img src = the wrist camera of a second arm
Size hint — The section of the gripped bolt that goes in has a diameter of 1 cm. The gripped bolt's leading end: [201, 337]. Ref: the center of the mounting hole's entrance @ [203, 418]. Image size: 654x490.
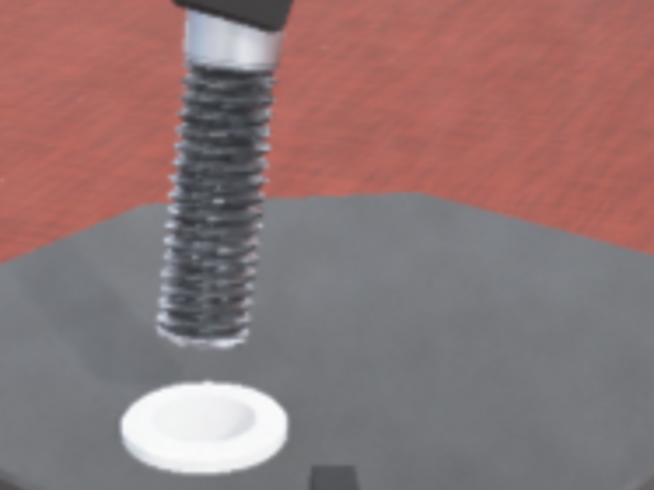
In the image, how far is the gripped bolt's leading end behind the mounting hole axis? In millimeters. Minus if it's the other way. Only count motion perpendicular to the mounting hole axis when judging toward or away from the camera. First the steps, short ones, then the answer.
Lower end at [201, 337], mounting hole at [203, 418]
Gap along the axis ≈ 8.7 mm
Pushed straight in, it lands at [203, 412]
Its miss has a component of 6.2 px away from the viewer
Scale that way ≈ 4.31 px/mm
Offset = 6.2 / 4.31 = 1.4 mm
So: +1.4
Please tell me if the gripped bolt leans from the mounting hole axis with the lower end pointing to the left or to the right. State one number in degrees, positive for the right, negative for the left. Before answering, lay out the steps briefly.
Lower end at [201, 337]
20 mm back along its center line: [222, 142]
If it were straight, that would be at [197, 150]
The difference has a component of 25.4 px to the right
At about 10.1 px/mm, that's 25.4 / 10.1 = 2.5 mm
Its tail end leans asin(2.5 / 20) = 7° that way, so its lower end points to the left
So: -7
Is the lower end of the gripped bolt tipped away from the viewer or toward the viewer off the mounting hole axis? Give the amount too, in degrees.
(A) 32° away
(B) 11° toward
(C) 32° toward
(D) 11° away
B
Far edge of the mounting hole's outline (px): [203, 394]
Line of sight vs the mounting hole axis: 63°
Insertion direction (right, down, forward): [0.04, 0.85, 0.53]
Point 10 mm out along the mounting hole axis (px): [202, 331]
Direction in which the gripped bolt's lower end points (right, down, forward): [-0.09, 0.93, 0.36]
